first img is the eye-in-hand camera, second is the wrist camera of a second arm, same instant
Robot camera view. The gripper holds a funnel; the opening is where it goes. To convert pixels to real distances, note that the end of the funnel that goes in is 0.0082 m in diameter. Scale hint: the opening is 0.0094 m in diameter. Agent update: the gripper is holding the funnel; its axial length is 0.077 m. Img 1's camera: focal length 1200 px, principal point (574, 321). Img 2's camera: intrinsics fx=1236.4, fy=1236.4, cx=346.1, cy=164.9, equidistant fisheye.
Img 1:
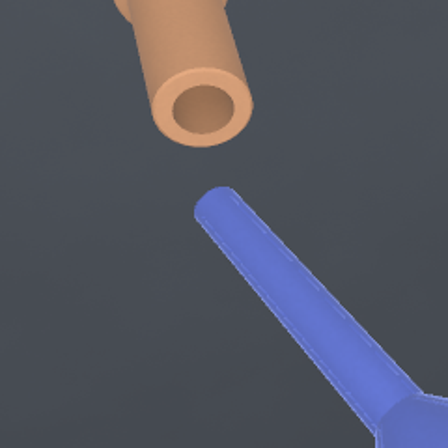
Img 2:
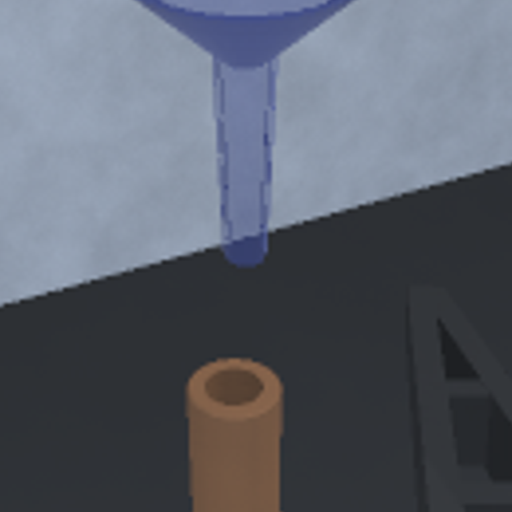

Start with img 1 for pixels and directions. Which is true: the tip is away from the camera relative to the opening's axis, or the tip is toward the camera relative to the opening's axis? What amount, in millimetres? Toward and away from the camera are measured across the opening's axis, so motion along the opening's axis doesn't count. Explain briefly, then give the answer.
Img 1: tip at (215, 205), opening at (203, 109)
Img 2: tip at (245, 248), opening at (234, 386)
Let g be the gap along the axis, d the offset away from img 1's camera, and s the offset to the right in img 1
s ≈ -1.8 mm
In img 1 it looks 13.1 mm out along the axis: 0.61 g + 0.79 d + 0.01 s = 13.1
In img 2 it looks 20.7 mm out along the axis: 0.77 g - 0.18 d - 0.61 s = 20.7
Solving: g = 24.9 mm, d = -2.6 mm
Final answer: toward, 2.6 mm

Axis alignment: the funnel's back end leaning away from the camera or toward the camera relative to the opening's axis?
away

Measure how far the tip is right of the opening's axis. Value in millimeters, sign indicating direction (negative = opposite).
-1.8
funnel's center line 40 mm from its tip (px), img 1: (383, 396)
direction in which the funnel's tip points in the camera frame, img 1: [-0.65, -0.65, 0.39]
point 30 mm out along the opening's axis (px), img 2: (232, 228)
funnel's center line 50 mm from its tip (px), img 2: (245, 8)
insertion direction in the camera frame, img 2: [-0.04, 0.87, 0.49]
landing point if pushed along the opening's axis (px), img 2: (245, 376)
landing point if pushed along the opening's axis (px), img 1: (188, 99)
